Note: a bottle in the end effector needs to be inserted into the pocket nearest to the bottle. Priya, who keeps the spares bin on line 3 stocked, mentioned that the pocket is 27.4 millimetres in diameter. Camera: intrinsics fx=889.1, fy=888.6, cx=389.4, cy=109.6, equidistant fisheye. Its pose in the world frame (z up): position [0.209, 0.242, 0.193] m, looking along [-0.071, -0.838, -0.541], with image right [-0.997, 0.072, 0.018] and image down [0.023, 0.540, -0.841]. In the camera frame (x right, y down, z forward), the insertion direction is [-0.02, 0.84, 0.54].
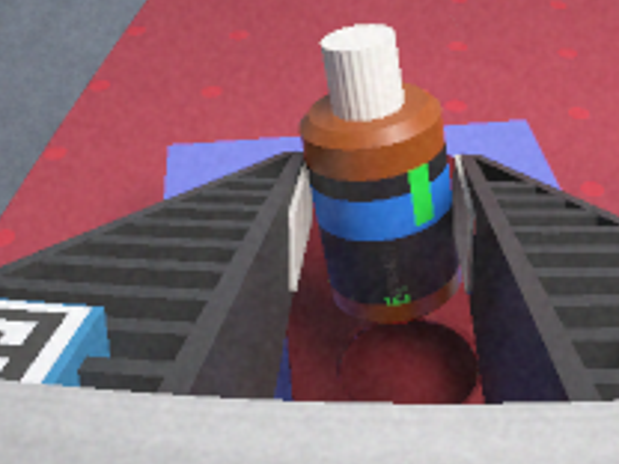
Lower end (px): [397, 290]
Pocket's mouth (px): [410, 363]
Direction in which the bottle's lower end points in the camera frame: [0.13, 0.90, 0.41]
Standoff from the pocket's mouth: 18.1 mm
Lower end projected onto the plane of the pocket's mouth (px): [395, 354]
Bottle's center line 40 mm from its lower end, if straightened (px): [403, 108]
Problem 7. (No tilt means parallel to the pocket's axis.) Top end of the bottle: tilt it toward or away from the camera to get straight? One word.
toward
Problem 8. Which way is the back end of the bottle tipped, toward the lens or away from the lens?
Away from the lens
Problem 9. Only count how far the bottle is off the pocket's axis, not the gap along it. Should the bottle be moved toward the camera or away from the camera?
toward the camera
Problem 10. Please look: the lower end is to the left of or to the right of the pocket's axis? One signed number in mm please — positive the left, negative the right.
2.9
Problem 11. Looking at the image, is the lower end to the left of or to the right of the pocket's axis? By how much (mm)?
Left, 2.9 mm
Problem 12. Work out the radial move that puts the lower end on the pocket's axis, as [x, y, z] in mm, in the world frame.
[-2.6, 2.5, 0.0]
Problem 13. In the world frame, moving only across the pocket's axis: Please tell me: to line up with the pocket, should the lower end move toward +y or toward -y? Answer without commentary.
+y
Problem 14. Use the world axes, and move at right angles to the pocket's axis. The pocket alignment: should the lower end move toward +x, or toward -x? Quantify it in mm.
-x, 2.6 mm
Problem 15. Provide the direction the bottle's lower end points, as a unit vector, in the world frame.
[-0.14, 0.16, -0.98]
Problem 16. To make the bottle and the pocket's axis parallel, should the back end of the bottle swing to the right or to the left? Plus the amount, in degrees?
Right, 9 degrees
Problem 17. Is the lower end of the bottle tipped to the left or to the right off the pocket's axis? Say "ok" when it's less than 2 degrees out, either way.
Right
